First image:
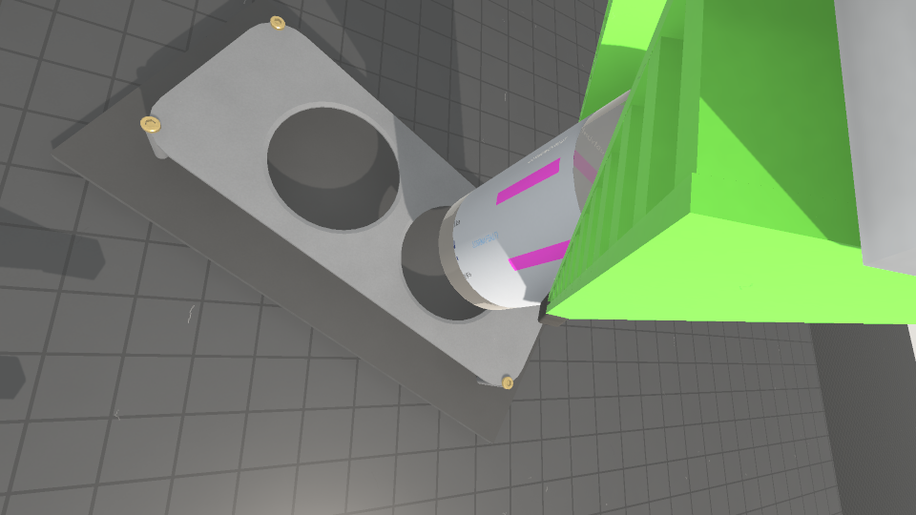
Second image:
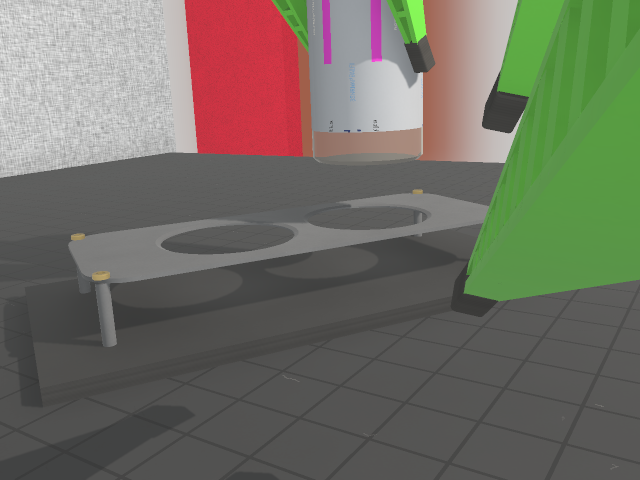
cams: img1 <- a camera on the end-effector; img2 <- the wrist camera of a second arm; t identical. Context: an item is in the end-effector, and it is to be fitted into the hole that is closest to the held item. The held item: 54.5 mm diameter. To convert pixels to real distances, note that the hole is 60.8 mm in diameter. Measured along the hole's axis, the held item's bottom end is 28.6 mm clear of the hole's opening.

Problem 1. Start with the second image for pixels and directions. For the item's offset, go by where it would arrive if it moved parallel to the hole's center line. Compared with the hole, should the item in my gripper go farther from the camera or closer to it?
It should go closer to the camera.

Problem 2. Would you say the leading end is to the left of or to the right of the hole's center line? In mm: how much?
right, 1.0 mm

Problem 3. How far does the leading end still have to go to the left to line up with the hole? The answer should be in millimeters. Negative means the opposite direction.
1.0

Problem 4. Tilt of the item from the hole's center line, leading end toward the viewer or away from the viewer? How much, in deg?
0°

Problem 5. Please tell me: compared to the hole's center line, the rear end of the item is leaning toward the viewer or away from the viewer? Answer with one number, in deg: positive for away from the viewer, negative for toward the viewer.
0
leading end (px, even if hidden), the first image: (490, 250)
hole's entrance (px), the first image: (456, 261)
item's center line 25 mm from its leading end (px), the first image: (523, 238)
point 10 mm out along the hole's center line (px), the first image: (466, 257)
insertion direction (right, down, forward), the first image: [-0.48, 0.19, 0.86]
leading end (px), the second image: (367, 158)
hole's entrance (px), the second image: (366, 215)
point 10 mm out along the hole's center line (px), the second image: (366, 196)
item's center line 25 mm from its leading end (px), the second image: (366, 107)
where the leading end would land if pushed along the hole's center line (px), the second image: (368, 214)
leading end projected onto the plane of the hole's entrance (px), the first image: (460, 262)
